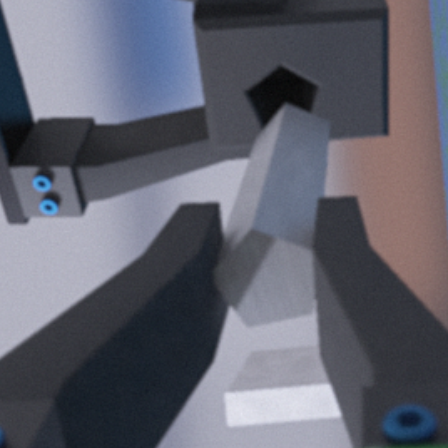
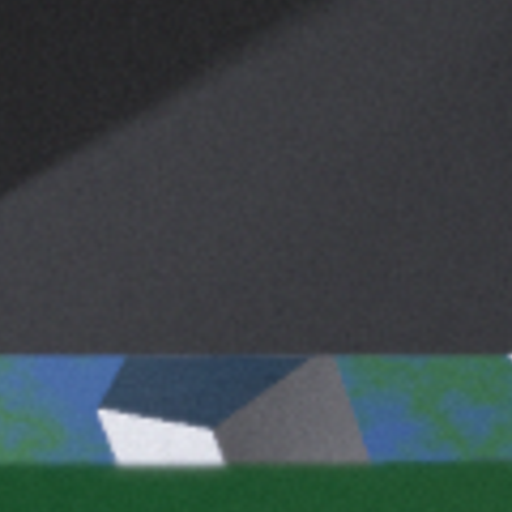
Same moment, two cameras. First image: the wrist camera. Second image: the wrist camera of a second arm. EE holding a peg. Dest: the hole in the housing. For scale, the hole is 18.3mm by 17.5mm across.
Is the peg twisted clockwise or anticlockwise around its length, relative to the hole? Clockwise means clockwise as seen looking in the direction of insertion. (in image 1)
Anticlockwise
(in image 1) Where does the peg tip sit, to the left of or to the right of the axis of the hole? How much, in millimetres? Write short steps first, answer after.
Tip at [296, 141], hole at [284, 100]
Gap along the axis ≈ 17.9 mm
Pushed straight in, it lands at [292, 104]
Its miss has a component of 7.6 px to the right
Scale that way ≈ 3.97 px/mm
Offset = 7.6 / 3.97 = 1.9 mm
Final answer: 1.9 mm right
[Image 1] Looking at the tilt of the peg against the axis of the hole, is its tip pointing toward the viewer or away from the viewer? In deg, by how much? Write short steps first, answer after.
Tip at [296, 141]
50 mm back along its center line: [278, 226]
If it were straight, that would be at [312, 279]
The difference has a component of 50.5 px toward the viewer
At about 4.13 px/mm, that's 50.5 / 4.13 = 12.2 mm
Its tail end leans asin(12.2 / 50) = 14° that way, so its tip points away from the viewer
Final answer: 14° away
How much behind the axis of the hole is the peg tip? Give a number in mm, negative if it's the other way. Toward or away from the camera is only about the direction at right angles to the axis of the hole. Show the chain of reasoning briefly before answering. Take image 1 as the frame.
Image 1: tip at [296, 141], hole at [284, 100]
Image 2: tip at [214, 354], hole at [211, 181]
Let g be the gap along the axis, d the offset away from image 1's camera, and s the offset to the right in image 1
s ≈ 1.9 mm
In image 1 it looks 9.9 mm out along the axis: 0.49 g + 0.87 d - 0.01 s = 9.9
In image 2 it looks 12.9 mm out along the axis: 0.79 g - 0.12 d - 0.6 s = 12.9
Solving: g = 18.0 mm, d = 1.3 mm
Final answer: 1.3
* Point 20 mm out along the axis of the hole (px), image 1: [288, 142]
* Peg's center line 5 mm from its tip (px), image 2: [233, 406]
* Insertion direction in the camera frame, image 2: [-0.02, -0.87, -0.50]
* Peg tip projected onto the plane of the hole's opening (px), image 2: [195, 164]
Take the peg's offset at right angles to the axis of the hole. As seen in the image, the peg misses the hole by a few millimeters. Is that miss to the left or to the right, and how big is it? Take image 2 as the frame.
To the left, 1.0 mm
